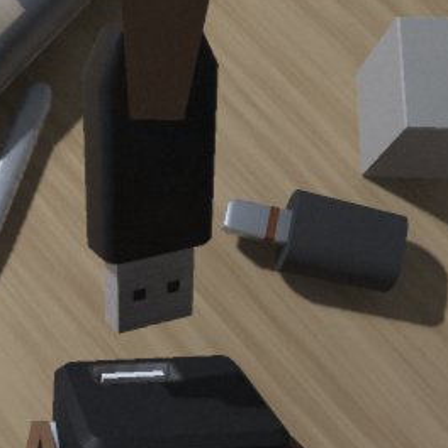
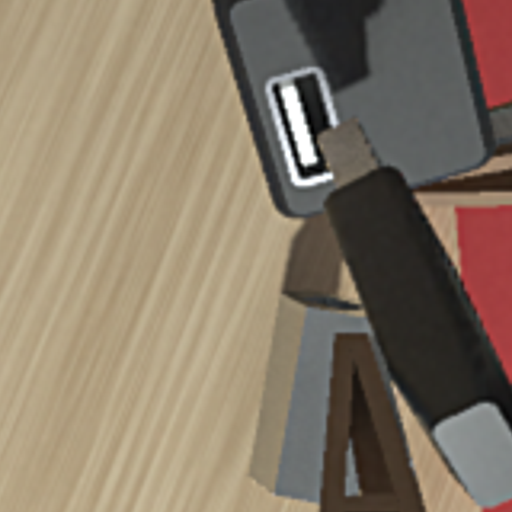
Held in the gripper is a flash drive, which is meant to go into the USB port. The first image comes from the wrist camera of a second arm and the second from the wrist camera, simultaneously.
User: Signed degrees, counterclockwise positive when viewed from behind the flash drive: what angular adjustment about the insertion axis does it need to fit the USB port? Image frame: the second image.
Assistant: -12

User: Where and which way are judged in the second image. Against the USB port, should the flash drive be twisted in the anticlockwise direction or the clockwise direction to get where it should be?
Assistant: clockwise

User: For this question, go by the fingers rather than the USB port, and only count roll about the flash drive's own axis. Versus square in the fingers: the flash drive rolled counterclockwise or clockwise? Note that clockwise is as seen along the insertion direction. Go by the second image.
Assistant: counterclockwise

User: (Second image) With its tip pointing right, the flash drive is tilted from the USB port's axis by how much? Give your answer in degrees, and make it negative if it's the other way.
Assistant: -3

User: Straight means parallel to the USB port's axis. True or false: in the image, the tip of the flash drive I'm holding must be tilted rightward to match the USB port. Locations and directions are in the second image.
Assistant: True

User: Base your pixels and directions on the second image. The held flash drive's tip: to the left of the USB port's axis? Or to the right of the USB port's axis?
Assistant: right

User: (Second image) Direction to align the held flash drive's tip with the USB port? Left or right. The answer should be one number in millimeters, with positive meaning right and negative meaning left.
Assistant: -4

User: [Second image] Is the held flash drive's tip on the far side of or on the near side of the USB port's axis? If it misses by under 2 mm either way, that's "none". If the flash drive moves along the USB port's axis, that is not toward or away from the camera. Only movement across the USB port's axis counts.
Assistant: none

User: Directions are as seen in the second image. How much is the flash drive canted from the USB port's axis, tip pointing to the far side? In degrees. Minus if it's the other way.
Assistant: -6

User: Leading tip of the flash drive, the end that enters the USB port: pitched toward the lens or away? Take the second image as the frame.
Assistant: Toward the lens
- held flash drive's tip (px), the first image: [148, 318]
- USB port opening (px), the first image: [134, 372]
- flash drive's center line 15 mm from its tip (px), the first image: [149, 225]
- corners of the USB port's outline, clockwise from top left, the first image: [91, 366], [169, 363], [179, 379], [98, 382]
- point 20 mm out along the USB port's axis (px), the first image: [145, 253]
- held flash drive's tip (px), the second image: [359, 166]
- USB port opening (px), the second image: [307, 127]
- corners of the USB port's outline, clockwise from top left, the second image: [270, 84], [316, 70], [344, 169], [299, 181]
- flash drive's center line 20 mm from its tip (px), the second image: [411, 286]
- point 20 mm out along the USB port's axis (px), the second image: [336, 223]
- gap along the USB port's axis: 11 mm
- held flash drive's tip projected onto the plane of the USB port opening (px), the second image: [342, 115]
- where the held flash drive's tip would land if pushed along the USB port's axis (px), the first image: [142, 385]

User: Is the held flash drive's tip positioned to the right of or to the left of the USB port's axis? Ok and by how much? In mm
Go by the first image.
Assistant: 1 mm right

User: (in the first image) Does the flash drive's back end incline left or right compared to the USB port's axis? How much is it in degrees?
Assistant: 4° left

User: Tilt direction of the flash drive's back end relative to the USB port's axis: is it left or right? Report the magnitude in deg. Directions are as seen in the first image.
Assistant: 4° left
